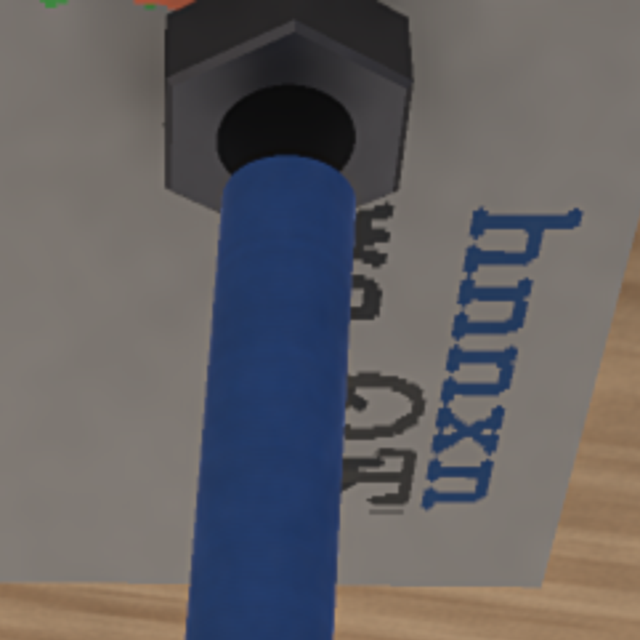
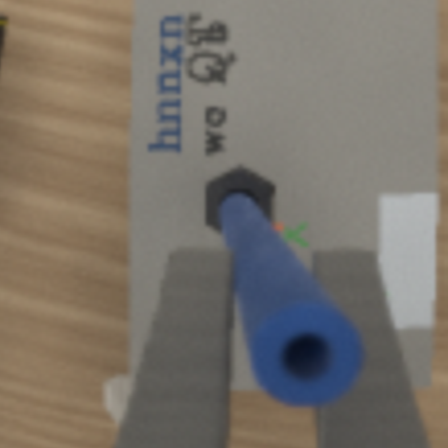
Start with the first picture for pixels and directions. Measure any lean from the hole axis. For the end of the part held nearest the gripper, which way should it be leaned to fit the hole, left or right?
right

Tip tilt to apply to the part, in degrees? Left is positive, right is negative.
+5°

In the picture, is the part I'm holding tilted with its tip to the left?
No

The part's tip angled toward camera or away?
toward

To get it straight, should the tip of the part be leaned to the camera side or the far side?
Lean it 6° to the far side.
